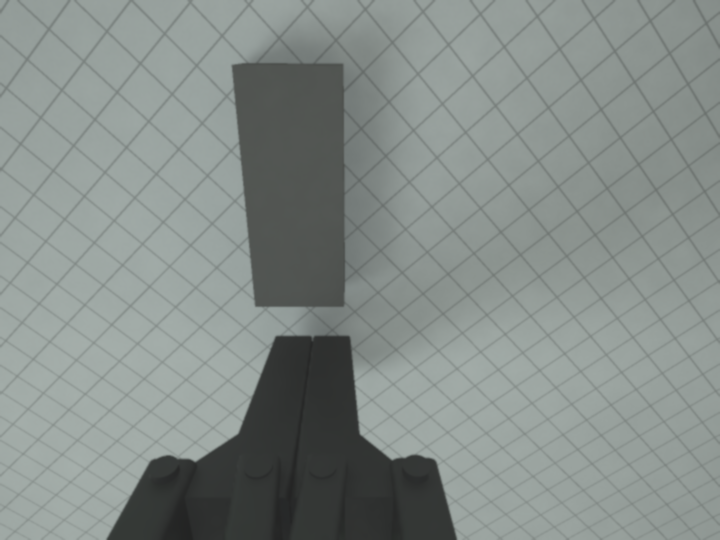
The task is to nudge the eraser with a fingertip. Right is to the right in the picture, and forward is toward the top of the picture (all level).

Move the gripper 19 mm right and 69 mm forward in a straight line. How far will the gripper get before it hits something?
About 12 mm
